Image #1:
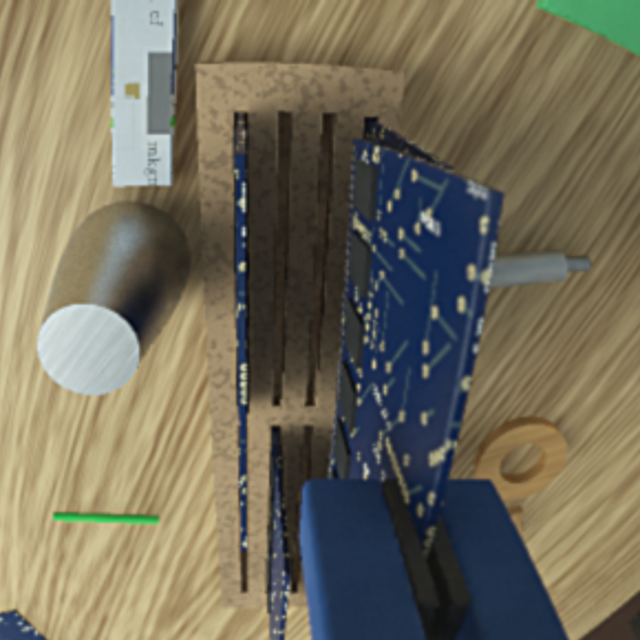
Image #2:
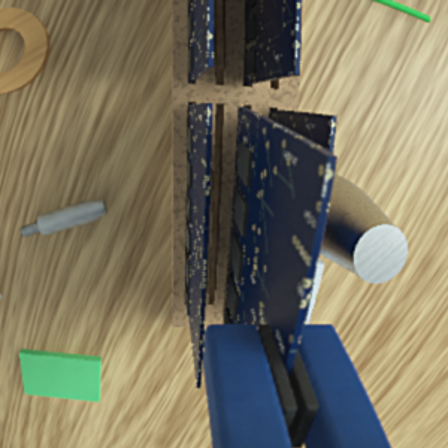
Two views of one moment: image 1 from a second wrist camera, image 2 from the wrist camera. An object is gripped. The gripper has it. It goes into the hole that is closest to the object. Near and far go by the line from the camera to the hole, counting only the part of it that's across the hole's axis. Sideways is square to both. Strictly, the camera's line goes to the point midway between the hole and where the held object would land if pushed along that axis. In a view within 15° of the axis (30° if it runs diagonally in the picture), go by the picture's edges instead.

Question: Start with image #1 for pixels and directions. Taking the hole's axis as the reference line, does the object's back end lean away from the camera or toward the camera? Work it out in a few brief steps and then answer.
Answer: If it were straight, the object would be seen about 30° from end-on
It's seen about 25° from end-on
Its back end leans 30 - 25 = 5° toward the camera, so its leading end points away from the camera
Answer: toward
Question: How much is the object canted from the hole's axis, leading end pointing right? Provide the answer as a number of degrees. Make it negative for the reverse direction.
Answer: -2
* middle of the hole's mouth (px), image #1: [320, 274]
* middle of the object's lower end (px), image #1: [343, 344]
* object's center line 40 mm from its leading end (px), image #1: [379, 441]
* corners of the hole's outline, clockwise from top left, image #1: [322, 116], [334, 117], [315, 404], [306, 404]
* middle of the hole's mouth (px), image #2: [216, 210]
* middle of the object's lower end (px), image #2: [231, 243]
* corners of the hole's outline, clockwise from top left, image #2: [215, 105], [223, 105], [214, 302], [208, 302]
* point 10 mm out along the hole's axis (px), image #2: [219, 216]
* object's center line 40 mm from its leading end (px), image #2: [254, 311]
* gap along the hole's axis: 42.6 mm
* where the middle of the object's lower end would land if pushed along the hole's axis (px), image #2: [215, 210]
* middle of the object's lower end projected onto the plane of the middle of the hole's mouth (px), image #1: [320, 274]
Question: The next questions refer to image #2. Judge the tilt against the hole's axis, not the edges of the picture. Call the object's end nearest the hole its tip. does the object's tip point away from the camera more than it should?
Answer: no
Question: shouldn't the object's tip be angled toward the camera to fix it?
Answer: no
